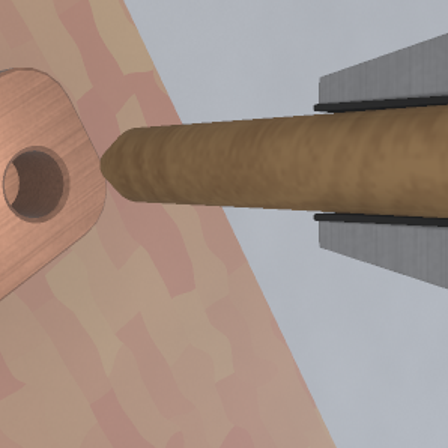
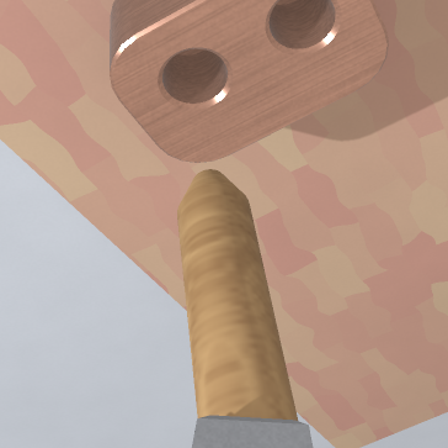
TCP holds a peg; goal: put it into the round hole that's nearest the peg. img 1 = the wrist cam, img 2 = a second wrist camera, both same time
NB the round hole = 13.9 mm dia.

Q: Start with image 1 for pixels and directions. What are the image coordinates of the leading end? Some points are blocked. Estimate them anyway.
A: (113, 165)

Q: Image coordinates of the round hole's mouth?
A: (37, 184)

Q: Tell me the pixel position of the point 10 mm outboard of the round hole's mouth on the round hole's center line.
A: (62, 185)

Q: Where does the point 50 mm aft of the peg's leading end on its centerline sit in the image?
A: (338, 162)

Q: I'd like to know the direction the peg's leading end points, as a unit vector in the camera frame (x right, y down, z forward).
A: [-0.57, 0.00, 0.82]

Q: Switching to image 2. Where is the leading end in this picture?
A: (208, 181)

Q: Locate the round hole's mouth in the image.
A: (195, 79)

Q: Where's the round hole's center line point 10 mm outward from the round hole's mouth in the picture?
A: (200, 108)

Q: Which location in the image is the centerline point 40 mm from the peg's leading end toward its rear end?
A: (242, 385)

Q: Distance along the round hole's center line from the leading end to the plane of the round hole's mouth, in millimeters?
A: 27 mm

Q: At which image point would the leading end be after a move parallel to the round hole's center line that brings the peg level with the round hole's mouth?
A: (194, 94)

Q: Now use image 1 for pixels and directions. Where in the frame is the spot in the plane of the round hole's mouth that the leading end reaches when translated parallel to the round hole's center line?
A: (37, 166)
